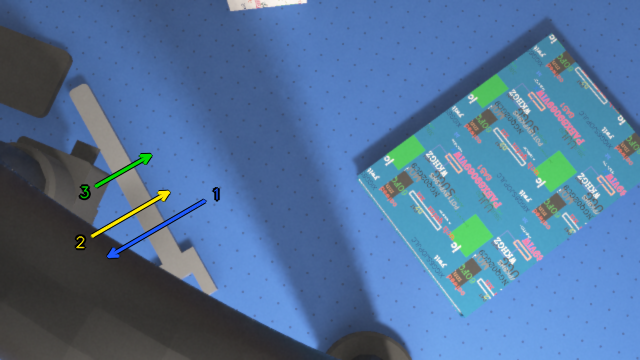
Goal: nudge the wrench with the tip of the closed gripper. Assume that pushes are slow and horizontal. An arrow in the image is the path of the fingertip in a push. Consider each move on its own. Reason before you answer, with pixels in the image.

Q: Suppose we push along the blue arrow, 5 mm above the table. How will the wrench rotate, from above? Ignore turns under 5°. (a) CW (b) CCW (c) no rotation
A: Center of mass: [142, 202]
Path: [204, 201] to [108, 256]
Looking along the push, its line passes 29 mm left of the center of mass.
Pushing on the left turns it clockwise.
Answer: a

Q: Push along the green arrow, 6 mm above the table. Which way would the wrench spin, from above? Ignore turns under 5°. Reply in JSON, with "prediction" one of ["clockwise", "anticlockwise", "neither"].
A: Center of mass: [142, 202]
Path: [96, 185] to [149, 155]
Looking along the push, its line passes 36 mm left of the center of mass.
Pushing on the left turns it clockwise.
Answer: {"prediction": "clockwise"}
